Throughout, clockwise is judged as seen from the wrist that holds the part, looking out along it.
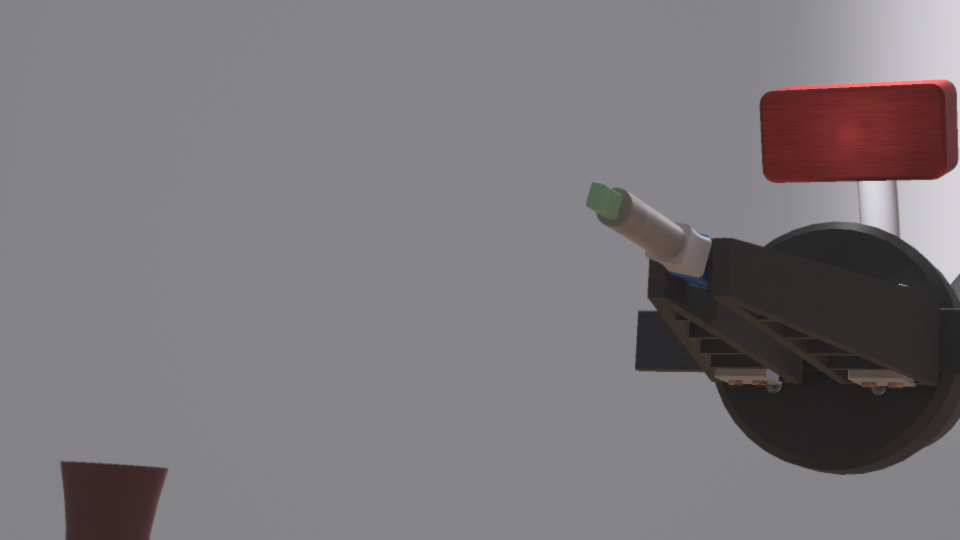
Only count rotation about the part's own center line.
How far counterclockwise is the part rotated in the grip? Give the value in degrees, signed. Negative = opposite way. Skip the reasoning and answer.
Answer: 13
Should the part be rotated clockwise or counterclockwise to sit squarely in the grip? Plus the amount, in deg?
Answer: 13° clockwise
